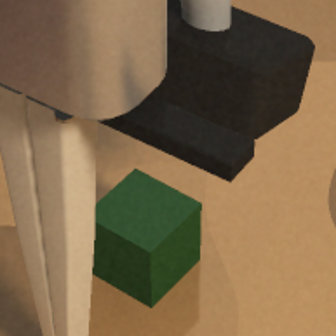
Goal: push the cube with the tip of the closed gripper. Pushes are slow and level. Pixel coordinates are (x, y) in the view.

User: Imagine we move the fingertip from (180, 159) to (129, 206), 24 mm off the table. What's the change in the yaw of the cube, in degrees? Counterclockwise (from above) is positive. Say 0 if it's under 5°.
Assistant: 22
